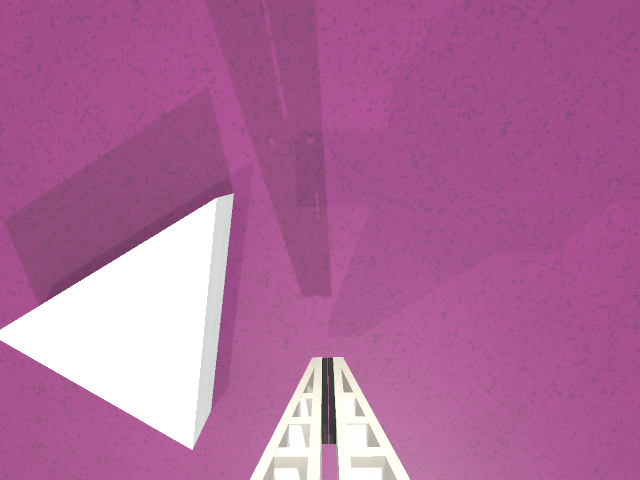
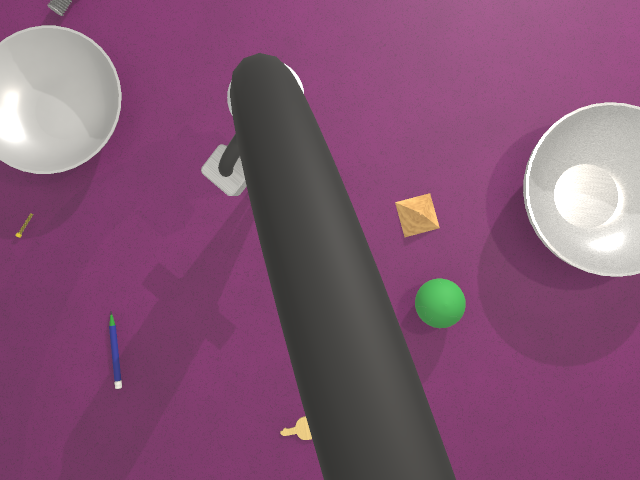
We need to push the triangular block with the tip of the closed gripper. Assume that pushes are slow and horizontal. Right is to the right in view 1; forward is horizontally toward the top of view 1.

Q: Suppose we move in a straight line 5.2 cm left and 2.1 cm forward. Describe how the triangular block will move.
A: It slides, and turns counterclockwise by about 20° (seen from above).
